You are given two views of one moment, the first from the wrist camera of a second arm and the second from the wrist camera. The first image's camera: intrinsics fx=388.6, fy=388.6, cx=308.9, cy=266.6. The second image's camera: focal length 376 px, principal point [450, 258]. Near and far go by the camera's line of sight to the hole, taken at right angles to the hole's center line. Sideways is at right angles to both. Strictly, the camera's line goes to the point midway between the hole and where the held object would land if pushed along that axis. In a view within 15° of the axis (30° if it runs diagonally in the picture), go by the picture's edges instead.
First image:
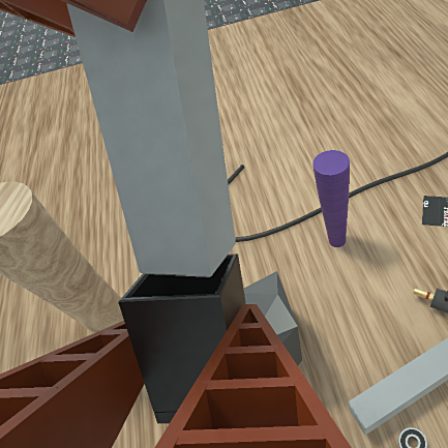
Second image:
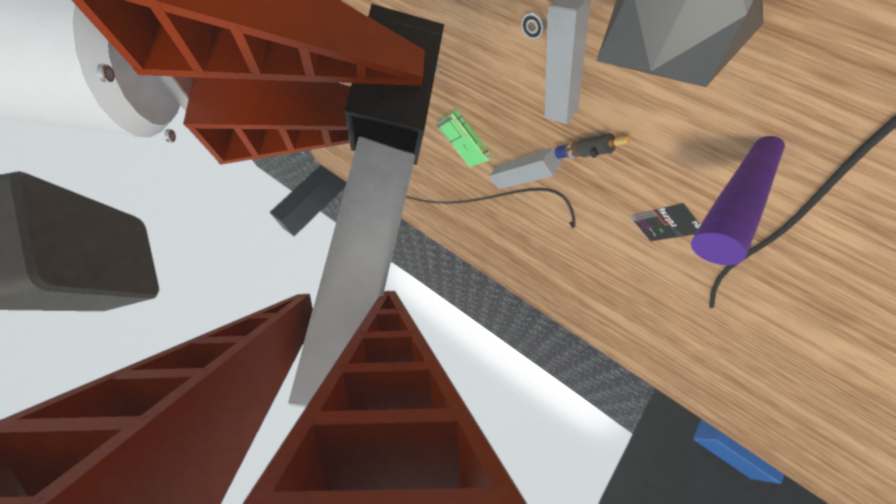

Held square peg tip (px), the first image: [191, 259]
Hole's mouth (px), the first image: [184, 274]
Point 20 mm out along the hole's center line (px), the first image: [168, 206]
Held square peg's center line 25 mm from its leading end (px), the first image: [173, 170]
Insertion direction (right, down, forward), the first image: [0.06, 0.90, 0.44]
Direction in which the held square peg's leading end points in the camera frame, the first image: [0.03, 0.88, 0.47]
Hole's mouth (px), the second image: [384, 141]
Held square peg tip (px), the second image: [383, 155]
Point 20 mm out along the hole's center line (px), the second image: [373, 192]
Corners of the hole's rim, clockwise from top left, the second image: [350, 116], [418, 132], [412, 162], [355, 149]
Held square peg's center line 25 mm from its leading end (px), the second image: [367, 220]
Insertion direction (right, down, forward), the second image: [0.15, -0.96, 0.23]
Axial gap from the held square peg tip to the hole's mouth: 4.2 mm
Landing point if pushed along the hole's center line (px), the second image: [385, 145]
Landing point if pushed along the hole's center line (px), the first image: [194, 273]
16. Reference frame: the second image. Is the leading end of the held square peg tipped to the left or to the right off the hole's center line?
Right
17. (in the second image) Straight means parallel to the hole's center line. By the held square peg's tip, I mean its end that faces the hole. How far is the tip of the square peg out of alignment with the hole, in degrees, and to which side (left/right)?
2 degrees, right
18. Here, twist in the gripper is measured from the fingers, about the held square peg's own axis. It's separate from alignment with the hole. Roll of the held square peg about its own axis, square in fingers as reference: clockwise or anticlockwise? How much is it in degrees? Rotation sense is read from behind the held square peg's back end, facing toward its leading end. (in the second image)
21 degrees clockwise
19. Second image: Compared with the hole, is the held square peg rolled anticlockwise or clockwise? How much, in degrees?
8 degrees clockwise
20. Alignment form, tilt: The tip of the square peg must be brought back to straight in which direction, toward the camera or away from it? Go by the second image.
The tip must be brought back 2° away from the camera.
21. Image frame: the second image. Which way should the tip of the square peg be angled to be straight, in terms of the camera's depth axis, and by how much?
Away from the camera, 2°
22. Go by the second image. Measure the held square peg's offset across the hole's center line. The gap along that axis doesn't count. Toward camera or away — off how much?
2.7 mm away from the camera.
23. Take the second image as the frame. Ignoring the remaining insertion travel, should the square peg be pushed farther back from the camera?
No.
